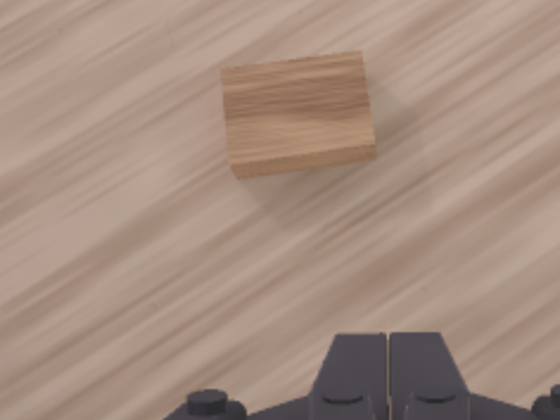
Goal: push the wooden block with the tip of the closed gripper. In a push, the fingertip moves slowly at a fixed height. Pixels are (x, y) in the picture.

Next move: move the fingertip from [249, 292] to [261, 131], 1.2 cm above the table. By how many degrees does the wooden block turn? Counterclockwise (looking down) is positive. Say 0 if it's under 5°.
-25
